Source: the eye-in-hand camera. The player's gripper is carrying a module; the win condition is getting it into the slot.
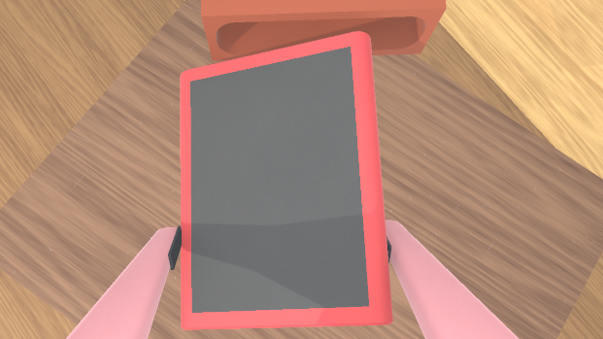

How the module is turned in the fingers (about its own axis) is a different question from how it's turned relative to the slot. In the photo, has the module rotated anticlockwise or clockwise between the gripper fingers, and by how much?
It has rotated 17° anticlockwise between the fingers.

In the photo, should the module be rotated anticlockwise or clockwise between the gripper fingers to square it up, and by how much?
It should be rotated 17° clockwise between the fingers.

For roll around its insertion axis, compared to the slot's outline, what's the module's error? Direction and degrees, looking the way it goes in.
Counterclockwise 17°

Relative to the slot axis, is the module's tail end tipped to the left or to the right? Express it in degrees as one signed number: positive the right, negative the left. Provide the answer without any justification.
0

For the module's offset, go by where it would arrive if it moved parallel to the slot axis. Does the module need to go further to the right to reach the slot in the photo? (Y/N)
Y
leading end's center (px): (270, 60)
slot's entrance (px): (319, 36)
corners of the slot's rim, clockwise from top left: (213, 23), (432, 15), (414, 48), (220, 55)
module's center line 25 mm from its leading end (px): (273, 133)
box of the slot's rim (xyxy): [213, 15, 432, 55]
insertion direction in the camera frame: [-0.03, -0.99, 0.15]
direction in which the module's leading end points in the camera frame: [-0.04, -0.99, 0.15]
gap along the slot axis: 8 mm
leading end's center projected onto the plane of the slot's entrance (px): (269, 39)
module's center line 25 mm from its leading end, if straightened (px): (273, 132)
